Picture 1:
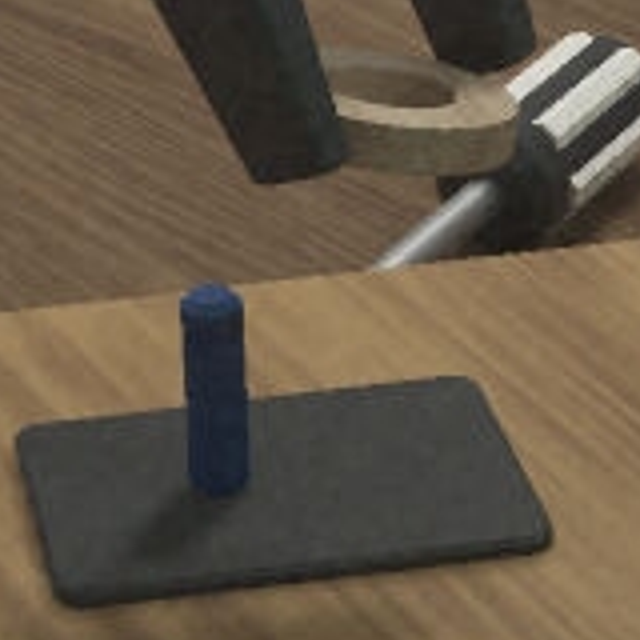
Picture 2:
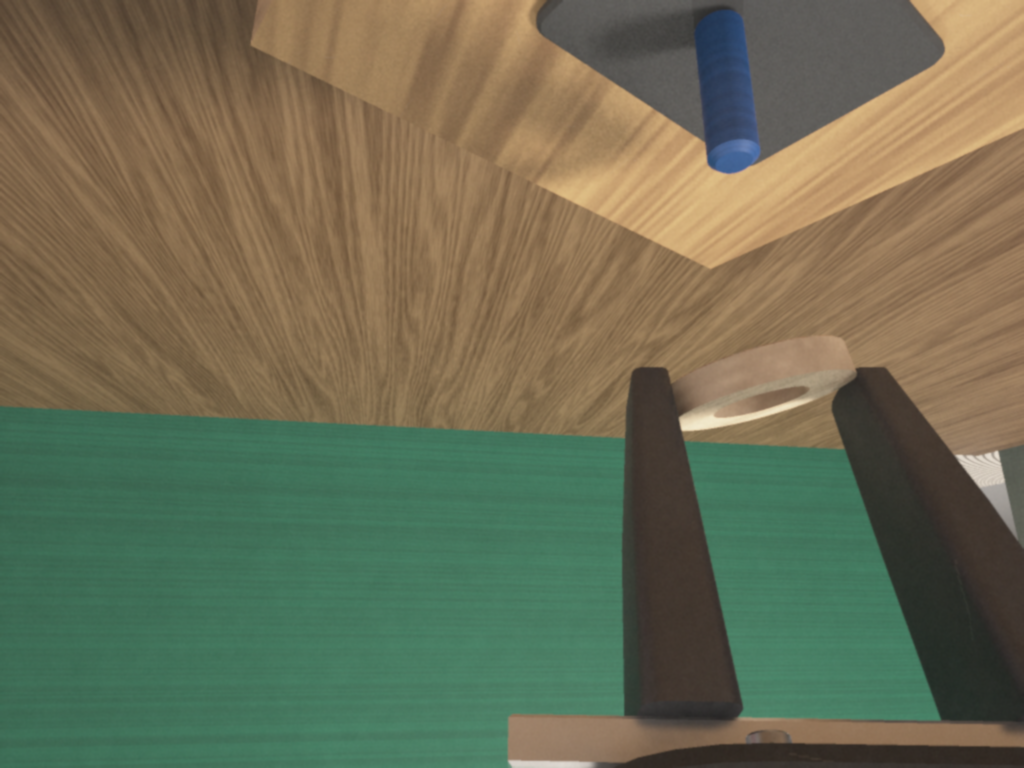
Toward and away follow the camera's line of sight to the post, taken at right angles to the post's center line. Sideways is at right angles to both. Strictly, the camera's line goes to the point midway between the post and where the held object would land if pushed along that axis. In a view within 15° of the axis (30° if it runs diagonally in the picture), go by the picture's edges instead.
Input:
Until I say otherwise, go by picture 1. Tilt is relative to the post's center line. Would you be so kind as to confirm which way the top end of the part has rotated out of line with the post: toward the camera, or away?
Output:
Away
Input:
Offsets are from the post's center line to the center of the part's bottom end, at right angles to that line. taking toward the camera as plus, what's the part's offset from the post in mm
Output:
+10.5 mm
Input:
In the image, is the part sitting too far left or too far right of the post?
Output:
Right
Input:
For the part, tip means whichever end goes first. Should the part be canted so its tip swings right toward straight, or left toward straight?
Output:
Right
